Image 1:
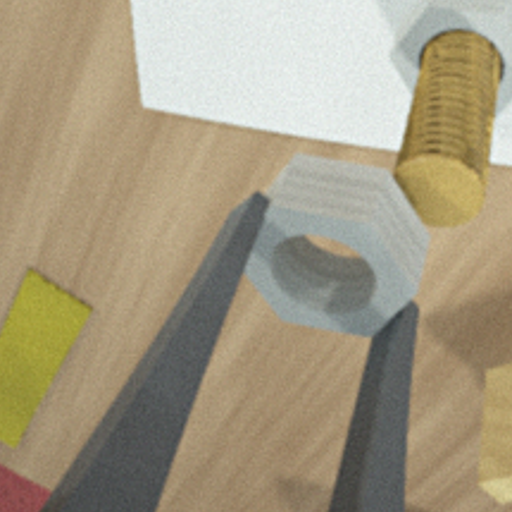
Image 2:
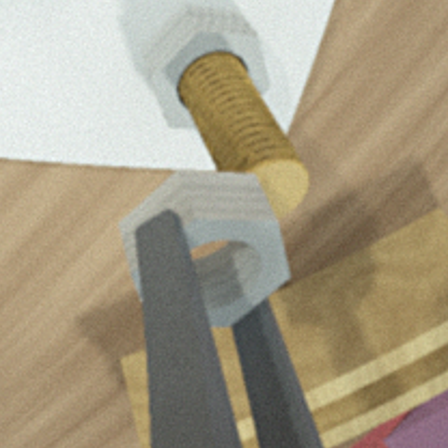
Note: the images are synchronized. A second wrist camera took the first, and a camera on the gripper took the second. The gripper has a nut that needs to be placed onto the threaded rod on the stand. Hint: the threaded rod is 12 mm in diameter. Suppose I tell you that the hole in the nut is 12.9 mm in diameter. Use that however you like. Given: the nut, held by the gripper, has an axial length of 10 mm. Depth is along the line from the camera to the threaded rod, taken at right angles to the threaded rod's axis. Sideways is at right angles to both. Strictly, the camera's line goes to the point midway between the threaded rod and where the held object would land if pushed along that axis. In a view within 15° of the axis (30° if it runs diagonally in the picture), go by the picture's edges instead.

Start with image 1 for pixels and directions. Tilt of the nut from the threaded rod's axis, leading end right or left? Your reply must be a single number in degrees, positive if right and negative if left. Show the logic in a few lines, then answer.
Leading end at (342, 219)
10 mm back along its center line: (323, 274)
If it were straight, that would be at (326, 275)
The difference has a component of 3.1 px left
At about 8.7 px/mm, that's 3.1 / 8.7 = 0.4 mm
Its back end leans asin(0.4 / 10) = 2° that way, so its leading end points right
So: +2
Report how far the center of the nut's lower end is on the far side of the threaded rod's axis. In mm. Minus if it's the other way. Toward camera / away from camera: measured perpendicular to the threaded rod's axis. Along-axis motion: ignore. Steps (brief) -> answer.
Image 1: leading end at (342, 219), threaded rod at (437, 194)
Image 2: leading end at (195, 225), threaded rod at (272, 193)
Let g be the gap along the axis, d the offset away from image 1's camera, and s the offset to the right in image 1
s ≈ -10.6 mm
In image 1 it looks 5.5 mm out along the axis: 0.66 g + 0.75 d + 0.05 s = 5.5
In image 2 it looks -11.3 mm across the axis (right is positive): -0.76 d + 0.65 s = -11.3
Solving: g = 2.5 mm, d = 5.8 mm
So: +5.8
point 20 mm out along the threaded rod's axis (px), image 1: (417, 313)
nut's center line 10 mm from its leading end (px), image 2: (213, 275)
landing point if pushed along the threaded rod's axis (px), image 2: (190, 213)
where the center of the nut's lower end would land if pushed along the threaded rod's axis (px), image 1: (346, 205)
